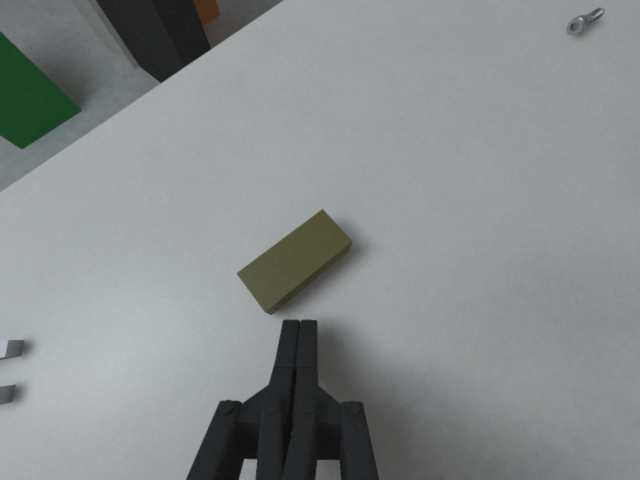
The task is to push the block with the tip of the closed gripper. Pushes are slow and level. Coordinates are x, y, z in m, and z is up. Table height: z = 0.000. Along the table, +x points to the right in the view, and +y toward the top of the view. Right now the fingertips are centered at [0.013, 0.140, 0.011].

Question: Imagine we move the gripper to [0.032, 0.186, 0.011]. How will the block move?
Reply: It slides, and turns counterclockwise by about 20° (seen from above).

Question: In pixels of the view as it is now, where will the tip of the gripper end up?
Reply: [336, 251]

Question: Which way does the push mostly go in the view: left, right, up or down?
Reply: up

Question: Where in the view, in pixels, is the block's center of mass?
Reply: [297, 261]

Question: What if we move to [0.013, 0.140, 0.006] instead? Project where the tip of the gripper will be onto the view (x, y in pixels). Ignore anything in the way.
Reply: [301, 337]

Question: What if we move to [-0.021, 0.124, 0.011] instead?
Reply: [228, 373]

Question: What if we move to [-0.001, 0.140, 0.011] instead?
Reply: [272, 337]
